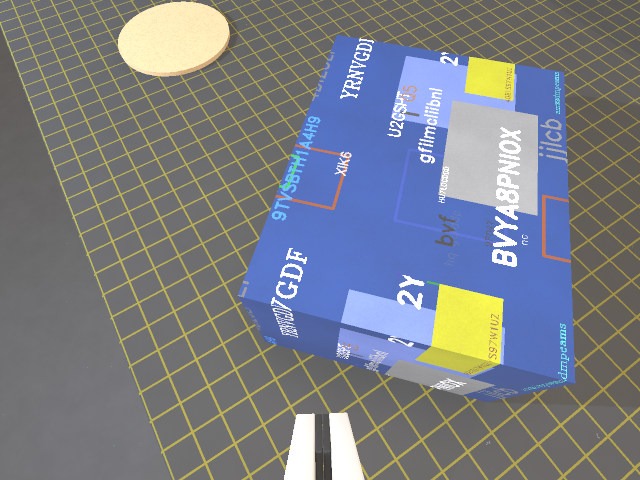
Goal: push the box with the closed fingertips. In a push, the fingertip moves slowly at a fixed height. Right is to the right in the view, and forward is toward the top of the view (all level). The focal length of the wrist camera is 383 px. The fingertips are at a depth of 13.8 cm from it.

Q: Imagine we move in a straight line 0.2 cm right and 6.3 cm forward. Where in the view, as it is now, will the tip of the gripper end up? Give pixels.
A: [326, 266]

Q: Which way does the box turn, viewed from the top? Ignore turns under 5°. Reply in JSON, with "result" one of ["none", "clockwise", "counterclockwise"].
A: {"result": "clockwise"}

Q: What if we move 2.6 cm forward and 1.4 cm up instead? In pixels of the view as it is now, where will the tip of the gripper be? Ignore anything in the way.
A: [322, 345]

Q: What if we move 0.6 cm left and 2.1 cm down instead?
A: [307, 427]
